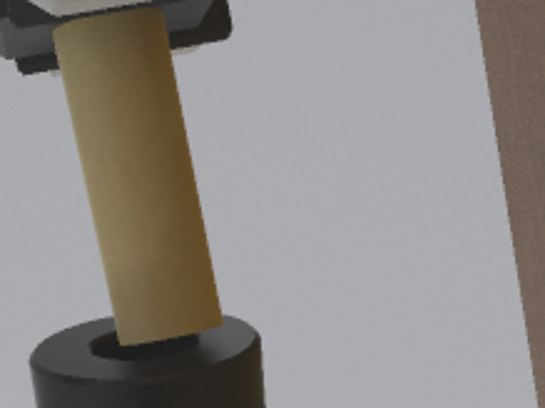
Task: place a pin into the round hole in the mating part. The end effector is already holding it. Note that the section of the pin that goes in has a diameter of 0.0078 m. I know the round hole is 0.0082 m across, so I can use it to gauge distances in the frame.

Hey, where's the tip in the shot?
x=171, y=334
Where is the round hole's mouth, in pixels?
x=144, y=341
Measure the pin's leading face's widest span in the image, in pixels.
106 px
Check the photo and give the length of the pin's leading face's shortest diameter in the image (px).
7 px
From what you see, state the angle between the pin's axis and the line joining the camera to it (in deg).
86°
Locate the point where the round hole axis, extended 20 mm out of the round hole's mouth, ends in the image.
x=112, y=60
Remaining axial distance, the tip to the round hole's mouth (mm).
1.1 mm
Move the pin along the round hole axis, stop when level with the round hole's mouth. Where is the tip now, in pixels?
x=173, y=348
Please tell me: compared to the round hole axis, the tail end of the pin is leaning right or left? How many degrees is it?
left, 6°
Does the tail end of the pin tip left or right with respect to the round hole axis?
left
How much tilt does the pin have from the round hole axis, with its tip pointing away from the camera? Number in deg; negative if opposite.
-13
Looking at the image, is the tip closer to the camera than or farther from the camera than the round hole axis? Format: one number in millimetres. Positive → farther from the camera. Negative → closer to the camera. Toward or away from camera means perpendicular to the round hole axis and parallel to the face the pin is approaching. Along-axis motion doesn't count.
-2.5
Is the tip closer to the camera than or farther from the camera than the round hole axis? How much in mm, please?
closer, 2.5 mm
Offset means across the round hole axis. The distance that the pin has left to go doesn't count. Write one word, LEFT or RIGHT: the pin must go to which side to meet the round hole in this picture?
LEFT
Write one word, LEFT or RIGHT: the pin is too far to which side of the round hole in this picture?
RIGHT
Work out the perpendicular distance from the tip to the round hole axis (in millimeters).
3.2 mm
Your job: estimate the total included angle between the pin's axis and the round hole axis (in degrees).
14°
